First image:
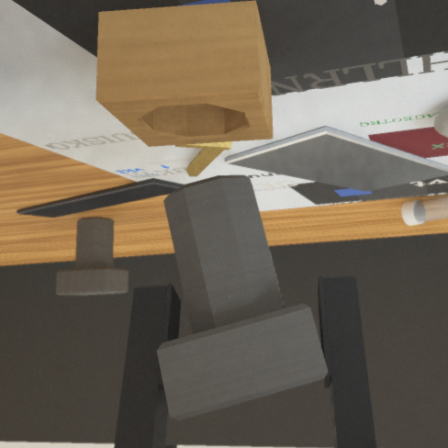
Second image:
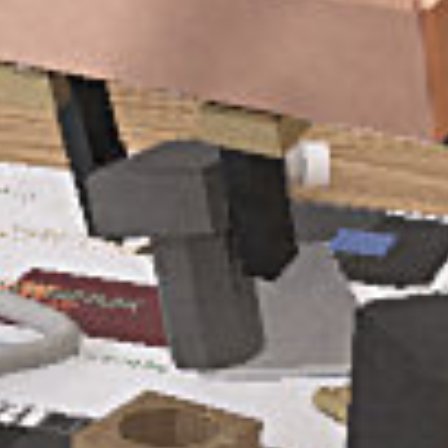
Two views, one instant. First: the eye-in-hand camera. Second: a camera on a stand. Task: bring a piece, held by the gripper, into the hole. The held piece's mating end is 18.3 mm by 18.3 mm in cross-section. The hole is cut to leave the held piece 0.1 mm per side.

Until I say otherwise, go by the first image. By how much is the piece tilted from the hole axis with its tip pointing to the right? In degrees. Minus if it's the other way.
-12
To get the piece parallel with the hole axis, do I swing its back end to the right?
no
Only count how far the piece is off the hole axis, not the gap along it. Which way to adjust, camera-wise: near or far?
Near.
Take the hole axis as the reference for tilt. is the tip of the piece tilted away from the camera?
yes
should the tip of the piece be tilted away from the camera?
no
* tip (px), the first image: (208, 188)
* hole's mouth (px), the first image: (195, 123)
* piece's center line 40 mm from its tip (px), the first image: (255, 381)
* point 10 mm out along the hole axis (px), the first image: (196, 175)
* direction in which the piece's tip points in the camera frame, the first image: [-0.26, -0.94, 0.24]
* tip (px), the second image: (218, 357)
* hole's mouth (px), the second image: (168, 426)
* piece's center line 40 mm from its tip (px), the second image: (184, 160)
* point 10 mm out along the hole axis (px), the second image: (169, 378)
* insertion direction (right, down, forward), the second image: [0.00, 0.91, 0.41]
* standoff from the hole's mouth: 9.0 mm
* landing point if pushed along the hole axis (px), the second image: (217, 399)
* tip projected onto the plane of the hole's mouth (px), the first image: (208, 147)
